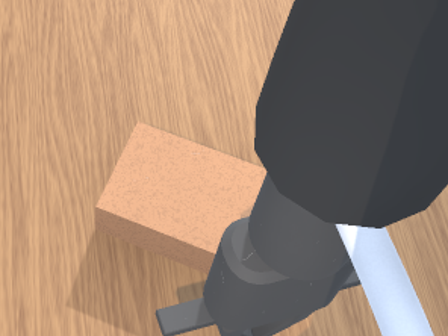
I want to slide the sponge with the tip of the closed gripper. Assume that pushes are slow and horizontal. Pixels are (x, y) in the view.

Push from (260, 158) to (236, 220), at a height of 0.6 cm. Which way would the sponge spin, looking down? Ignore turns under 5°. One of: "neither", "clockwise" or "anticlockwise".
clockwise
